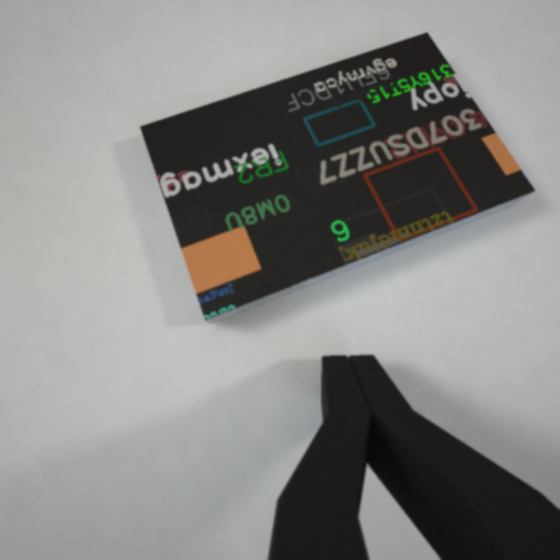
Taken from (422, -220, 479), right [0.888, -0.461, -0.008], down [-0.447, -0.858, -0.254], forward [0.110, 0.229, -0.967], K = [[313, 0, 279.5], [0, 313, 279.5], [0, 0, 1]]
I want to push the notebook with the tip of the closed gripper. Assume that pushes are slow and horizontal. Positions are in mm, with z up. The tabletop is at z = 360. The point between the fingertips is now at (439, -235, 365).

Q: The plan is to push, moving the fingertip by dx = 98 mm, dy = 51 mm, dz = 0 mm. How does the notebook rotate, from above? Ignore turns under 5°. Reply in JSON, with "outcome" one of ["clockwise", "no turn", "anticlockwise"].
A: {"outcome": "anticlockwise"}

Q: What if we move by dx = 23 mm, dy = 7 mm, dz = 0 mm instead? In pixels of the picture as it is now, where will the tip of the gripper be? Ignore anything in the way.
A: (391, 329)

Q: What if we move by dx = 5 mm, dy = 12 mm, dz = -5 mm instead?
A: (341, 342)
